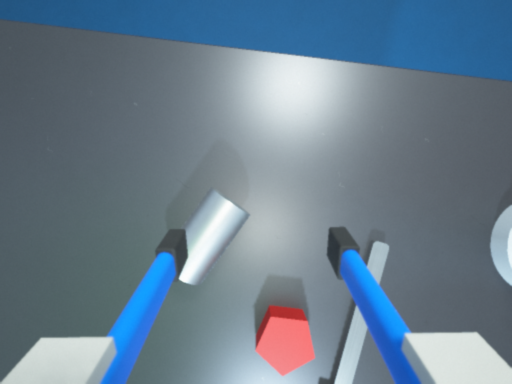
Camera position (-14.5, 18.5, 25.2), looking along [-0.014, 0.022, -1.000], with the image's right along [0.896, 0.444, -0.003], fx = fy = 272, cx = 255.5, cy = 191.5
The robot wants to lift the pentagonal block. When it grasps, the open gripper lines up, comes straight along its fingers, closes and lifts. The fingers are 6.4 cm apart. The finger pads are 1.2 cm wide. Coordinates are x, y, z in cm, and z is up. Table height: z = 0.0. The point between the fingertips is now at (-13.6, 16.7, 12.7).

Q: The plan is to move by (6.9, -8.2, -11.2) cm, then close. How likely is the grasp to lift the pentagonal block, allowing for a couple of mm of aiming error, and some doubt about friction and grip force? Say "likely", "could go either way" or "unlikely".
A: likely

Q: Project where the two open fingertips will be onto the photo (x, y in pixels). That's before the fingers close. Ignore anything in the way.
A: (249, 343) and (323, 342)

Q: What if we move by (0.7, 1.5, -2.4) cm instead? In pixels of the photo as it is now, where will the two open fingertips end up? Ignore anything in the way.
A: (222, 217) and (339, 215)

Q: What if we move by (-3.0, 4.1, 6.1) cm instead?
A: (85, 74) and (354, 70)
